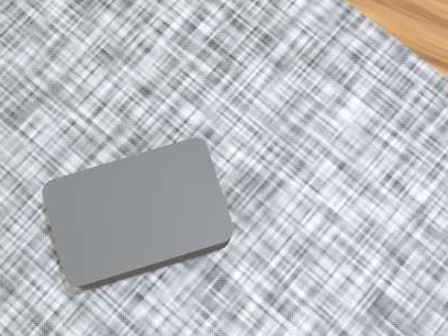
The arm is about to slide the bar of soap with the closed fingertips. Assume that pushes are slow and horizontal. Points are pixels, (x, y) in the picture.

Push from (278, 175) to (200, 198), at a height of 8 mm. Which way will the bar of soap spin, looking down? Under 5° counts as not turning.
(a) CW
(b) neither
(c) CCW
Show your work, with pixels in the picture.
In the picture, it goes mostly left.
The center of mass is at (139, 215).
The push's line passes through the center of mass.
Pushing left, through the center of mass, slides it with almost no turn.
Answer: b
